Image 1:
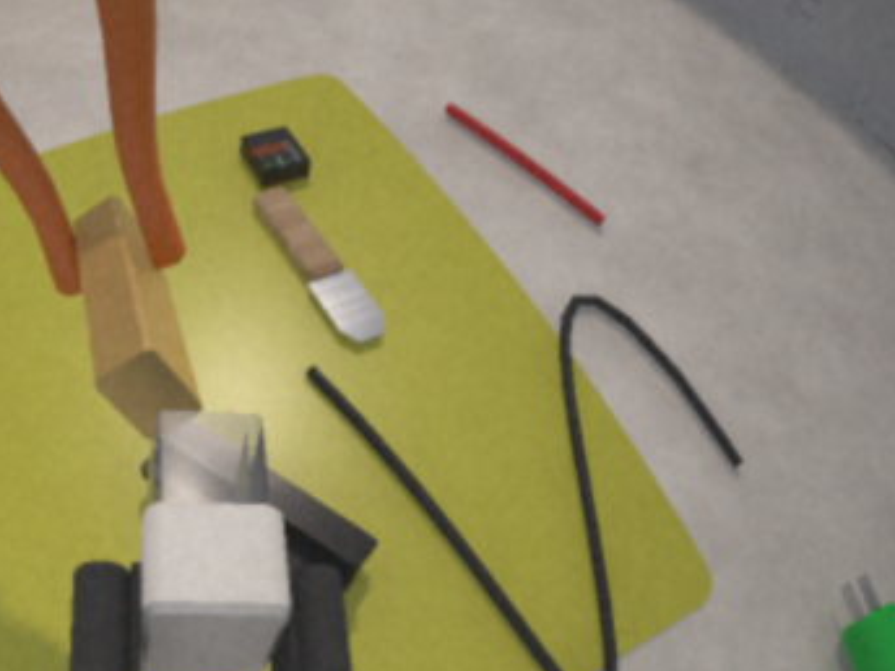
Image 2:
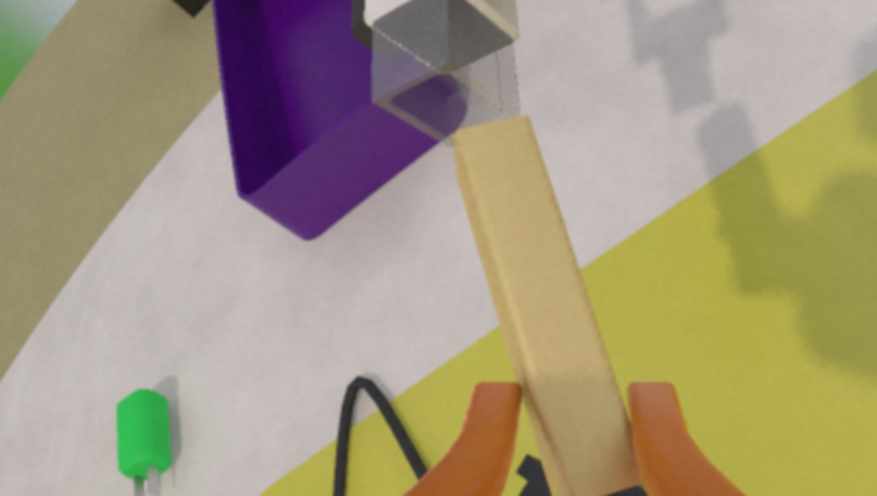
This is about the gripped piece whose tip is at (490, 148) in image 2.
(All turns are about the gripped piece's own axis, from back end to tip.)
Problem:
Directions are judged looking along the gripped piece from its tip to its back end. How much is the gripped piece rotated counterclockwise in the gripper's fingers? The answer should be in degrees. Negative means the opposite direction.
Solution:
7
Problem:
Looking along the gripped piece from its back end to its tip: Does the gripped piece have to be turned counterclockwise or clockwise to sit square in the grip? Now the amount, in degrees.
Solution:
counterclockwise, 7 degrees
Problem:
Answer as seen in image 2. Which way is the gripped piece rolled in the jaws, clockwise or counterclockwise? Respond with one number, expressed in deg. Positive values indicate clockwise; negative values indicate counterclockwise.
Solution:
7
